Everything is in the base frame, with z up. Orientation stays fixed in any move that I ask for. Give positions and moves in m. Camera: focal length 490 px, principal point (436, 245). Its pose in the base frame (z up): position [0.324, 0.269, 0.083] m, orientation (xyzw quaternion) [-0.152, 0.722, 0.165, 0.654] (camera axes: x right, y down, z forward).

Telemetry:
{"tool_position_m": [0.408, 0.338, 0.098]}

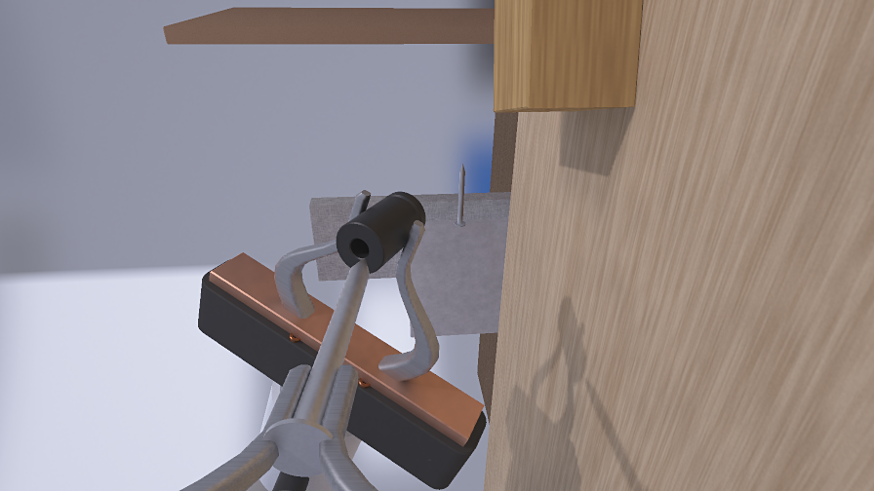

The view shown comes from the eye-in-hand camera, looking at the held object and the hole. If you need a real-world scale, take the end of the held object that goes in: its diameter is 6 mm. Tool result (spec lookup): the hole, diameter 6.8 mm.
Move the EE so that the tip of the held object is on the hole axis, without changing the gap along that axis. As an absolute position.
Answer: [0.410, 0.338, 0.102]
